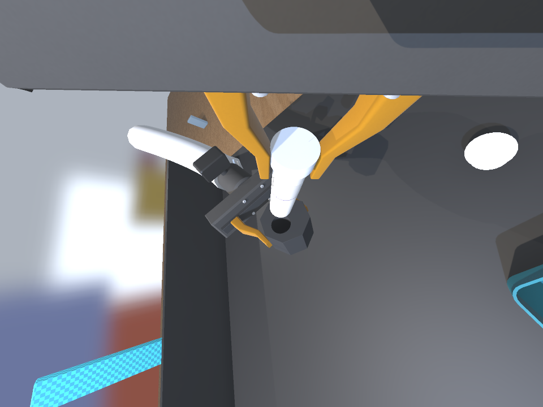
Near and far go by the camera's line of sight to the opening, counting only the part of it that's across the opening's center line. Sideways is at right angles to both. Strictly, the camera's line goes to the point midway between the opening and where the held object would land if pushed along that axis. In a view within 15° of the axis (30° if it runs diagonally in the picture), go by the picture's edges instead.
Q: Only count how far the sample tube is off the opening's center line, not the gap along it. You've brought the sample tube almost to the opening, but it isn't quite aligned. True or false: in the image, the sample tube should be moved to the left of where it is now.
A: True
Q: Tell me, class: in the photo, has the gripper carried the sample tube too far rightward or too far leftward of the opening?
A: It has carried it too far rightward.
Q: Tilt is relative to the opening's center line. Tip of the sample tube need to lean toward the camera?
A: Yes
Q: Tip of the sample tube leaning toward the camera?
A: No
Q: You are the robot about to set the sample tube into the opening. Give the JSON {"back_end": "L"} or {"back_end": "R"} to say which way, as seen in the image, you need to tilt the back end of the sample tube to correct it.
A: {"back_end": "L"}
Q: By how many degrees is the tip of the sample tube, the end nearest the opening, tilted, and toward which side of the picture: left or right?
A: 10.8° to the left
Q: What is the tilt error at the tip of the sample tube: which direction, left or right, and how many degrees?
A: Left, 10.8°
